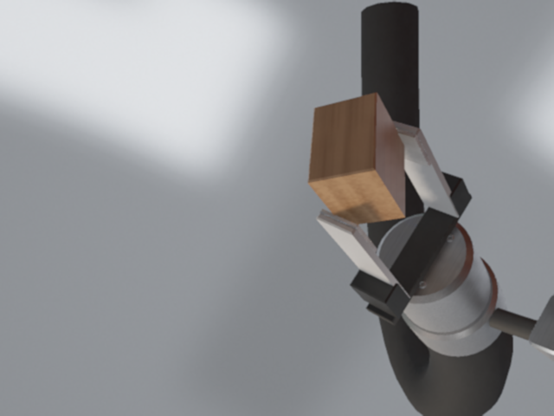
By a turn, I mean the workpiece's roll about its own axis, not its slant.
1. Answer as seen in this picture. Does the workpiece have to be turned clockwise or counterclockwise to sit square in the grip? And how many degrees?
Clockwise, 32.0°
